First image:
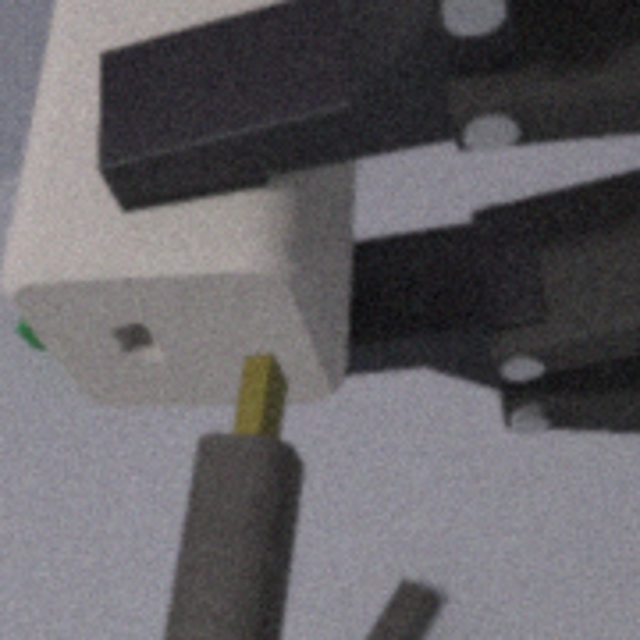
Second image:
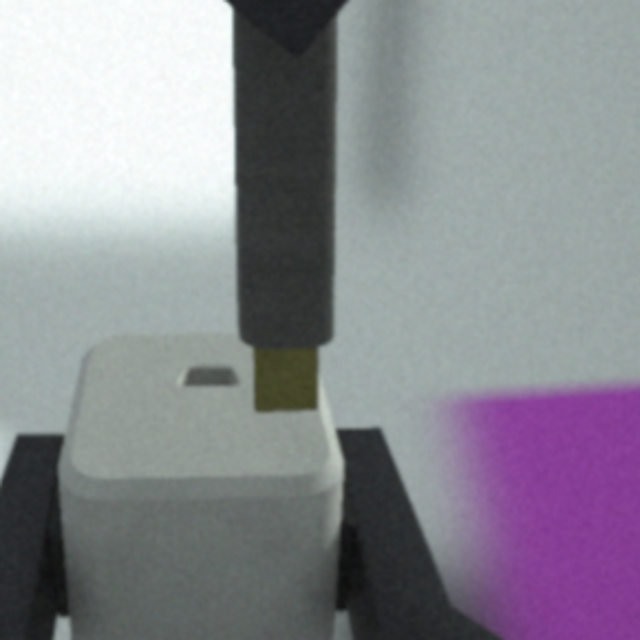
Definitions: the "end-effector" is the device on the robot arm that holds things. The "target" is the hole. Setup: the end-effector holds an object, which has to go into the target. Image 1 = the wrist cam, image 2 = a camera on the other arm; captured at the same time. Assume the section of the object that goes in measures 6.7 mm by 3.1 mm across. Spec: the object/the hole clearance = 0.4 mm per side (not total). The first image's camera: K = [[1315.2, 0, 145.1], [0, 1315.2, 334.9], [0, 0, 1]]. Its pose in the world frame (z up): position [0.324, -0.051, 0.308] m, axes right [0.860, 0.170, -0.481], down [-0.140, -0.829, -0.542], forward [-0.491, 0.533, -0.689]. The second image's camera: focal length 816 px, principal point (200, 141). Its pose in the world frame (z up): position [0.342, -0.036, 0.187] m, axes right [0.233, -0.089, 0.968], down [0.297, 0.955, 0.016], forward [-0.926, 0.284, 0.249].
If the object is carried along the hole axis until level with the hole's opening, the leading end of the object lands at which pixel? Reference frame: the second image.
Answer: (283, 461)

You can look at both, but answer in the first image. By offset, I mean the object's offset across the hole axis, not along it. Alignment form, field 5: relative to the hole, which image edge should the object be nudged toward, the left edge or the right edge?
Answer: Left edge

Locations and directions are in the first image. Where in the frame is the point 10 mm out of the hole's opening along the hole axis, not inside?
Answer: (123, 430)

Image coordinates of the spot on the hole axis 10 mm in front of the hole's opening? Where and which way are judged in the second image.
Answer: (209, 305)

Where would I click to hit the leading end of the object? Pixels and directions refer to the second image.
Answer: (284, 403)

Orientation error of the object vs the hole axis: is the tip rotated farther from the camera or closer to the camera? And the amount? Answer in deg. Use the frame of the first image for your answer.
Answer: 2.3 degrees closer

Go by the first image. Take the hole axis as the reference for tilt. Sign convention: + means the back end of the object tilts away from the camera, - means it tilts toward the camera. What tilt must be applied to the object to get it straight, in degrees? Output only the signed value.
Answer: -2.3

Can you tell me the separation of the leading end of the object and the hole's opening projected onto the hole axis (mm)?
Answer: 7.3

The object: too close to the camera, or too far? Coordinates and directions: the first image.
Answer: Too close

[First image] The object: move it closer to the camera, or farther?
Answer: Farther

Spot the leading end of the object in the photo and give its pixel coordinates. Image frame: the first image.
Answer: (265, 367)

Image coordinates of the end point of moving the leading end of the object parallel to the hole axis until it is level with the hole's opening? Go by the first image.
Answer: (271, 299)

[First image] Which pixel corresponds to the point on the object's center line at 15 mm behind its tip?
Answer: (241, 520)

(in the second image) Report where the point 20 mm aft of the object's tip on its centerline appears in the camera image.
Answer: (284, 223)

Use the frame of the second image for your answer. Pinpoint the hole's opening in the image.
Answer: (209, 375)

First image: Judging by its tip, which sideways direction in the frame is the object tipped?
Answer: Right

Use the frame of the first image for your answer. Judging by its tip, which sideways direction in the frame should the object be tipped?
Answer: Left

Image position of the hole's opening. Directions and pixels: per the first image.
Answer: (135, 342)

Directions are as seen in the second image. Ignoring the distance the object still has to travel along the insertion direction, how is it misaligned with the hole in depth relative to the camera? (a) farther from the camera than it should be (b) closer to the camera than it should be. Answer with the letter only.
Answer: b

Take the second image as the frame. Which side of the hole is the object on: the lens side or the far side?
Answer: the lens side
